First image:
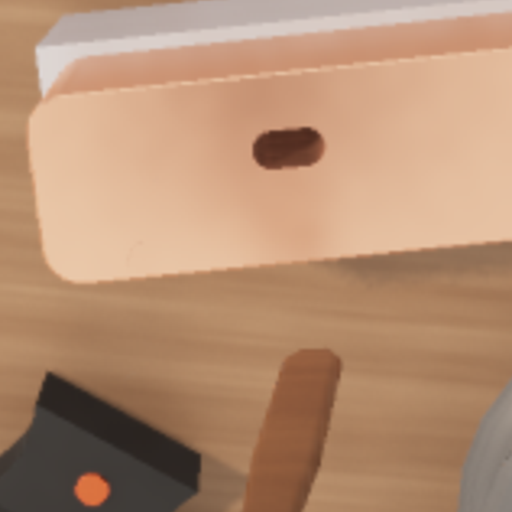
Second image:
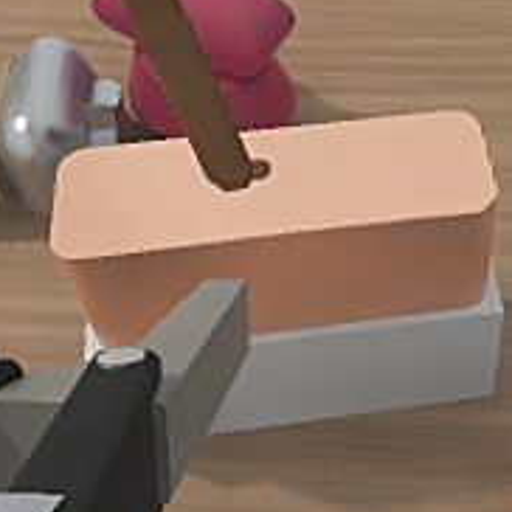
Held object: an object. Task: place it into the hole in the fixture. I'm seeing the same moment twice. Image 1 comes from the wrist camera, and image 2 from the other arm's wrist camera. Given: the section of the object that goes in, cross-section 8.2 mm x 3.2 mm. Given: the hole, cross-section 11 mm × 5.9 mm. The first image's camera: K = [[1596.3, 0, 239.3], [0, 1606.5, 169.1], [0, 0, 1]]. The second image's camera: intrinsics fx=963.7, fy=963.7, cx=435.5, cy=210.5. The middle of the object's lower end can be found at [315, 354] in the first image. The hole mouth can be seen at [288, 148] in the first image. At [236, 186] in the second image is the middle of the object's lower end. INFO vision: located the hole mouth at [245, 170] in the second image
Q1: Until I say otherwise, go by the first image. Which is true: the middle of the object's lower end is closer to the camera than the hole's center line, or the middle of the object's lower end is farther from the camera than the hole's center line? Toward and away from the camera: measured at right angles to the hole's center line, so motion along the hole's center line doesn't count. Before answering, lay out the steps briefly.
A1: The first image: leading end at [315, 354], hole at [288, 148]
The second image: leading end at [236, 186], hole at [245, 170]
Let g be the gap along the axis, d the offset away from the first image's camera, and s the offset to the right in the first image
s ≈ 0.5 mm
In the first image it looks 28.6 mm out along the axis: 0.22 g + 0.98 d - 0.01 s = 28.6
In the second image it looks -2.4 mm out along the axis: 0.66 g - 0.75 d - 0.08 s = -2.4
Solving: g = 23.6 mm, d = 23.9 mm
Answer: Farther
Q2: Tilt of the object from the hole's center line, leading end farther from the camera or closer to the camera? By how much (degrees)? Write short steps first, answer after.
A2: If it were straight, the object would be seen about 20° from end-on
It's seen about 21° from end-on
Its back end leans 21 - 20 = 1° farther from the camera, so its leading end points closer to the camera
Answer: Closer, 1°
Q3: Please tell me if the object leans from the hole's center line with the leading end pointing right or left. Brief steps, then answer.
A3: Leading end at [315, 354]
30 mm back along its center line: [290, 443]
If it were straight, that would be at [324, 440]
The difference has a component of 34.1 px left
At about 8.31 px/mm, that's 34.1 / 8.31 = 4.1 mm
Its back end leans asin(4.1 / 30) = 8° that way, so its leading end points right
Answer: Right
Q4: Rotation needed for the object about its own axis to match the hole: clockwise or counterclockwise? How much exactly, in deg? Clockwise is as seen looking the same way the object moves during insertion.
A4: Counterclockwise, 1°
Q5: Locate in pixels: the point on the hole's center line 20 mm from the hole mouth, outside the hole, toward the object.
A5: [292, 180]
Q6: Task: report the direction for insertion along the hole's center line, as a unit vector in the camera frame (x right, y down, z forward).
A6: [0.01, -0.23, 0.97]
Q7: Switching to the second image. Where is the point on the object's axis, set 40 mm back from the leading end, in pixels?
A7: [157, 13]
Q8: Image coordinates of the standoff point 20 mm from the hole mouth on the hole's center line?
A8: [231, 103]
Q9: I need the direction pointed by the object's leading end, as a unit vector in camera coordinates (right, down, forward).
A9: [0.11, 0.59, 0.80]
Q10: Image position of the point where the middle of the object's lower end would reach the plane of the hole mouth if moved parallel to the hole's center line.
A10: [253, 263]
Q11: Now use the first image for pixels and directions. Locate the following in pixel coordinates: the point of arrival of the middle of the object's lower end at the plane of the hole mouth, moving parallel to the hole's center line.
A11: [309, 302]
